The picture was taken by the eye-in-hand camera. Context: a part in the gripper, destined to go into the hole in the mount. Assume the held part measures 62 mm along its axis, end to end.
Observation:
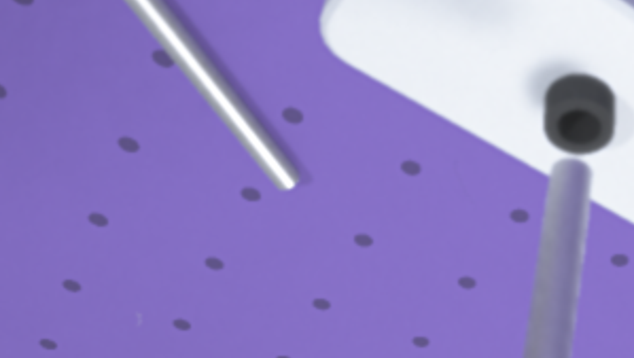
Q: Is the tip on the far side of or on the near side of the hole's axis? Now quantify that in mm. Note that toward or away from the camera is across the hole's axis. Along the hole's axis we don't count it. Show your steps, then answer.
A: Tip at (572, 171), hole at (578, 127)
Gap along the axis ≈ 14.3 mm
Pushed straight in, it lands at (576, 90)
Its miss has a component of 37.1 px to the near side
Scale that way ≈ 6.33 px/mm
Offset = 37.1 / 6.33 = 5.9 mm
So: near side, 5.9 mm

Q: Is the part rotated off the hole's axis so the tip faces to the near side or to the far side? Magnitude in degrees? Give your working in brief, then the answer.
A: Tip at (572, 171)
20 mm back along its center line: (553, 307)
If it were straight, that would be at (565, 302)
The difference has a component of 6.8 px to the far side
At about 6.19 px/mm, that's 6.8 / 6.19 = 1.1 mm
Its rear end leans asin(1.1 / 20) = 3° that way, so its tip points to the near side
So: near side, 3°

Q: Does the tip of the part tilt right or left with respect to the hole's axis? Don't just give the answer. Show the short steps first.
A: Tip at (572, 171)
20 mm back along its center line: (553, 307)
If it were straight, that would be at (565, 302)
The difference has a component of 11.3 px left
At about 9.43 px/mm, that's 11.3 / 9.43 = 1.2 mm
Its rear end leans asin(1.2 / 20) = 3° that way, so its tip points right
So: right

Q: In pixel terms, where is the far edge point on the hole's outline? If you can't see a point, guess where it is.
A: (578, 144)

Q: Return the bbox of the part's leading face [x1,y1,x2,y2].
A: [550, 156, 593, 186]

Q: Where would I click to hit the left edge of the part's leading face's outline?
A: (550, 169)
